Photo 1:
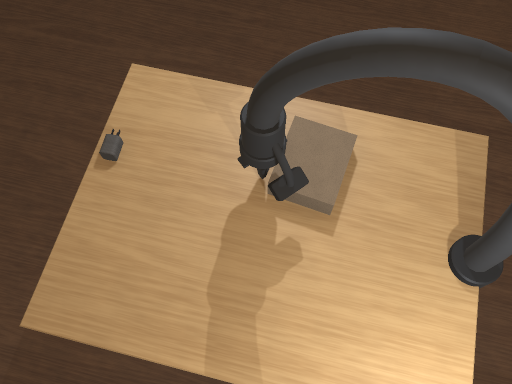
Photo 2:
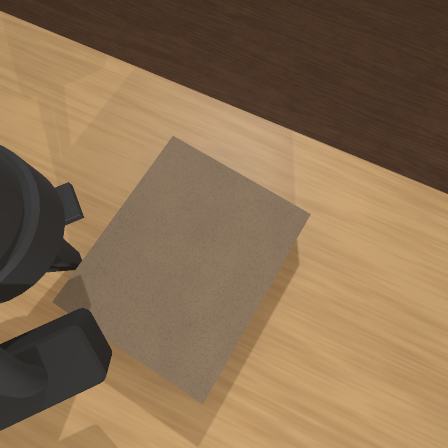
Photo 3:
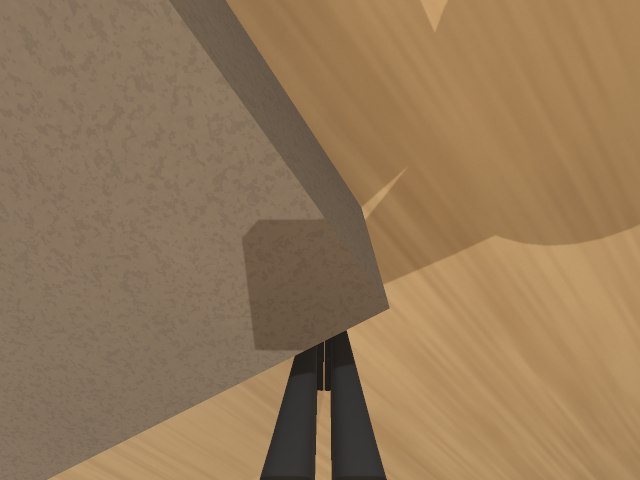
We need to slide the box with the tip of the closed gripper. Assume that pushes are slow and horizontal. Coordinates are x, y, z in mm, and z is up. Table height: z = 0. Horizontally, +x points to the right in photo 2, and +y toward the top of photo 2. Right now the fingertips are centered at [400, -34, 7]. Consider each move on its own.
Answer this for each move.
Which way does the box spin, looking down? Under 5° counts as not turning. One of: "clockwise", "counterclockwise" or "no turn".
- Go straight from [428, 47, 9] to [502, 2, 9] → clockwise
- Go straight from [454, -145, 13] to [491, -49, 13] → no turn
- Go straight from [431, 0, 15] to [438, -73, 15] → counterclockwise
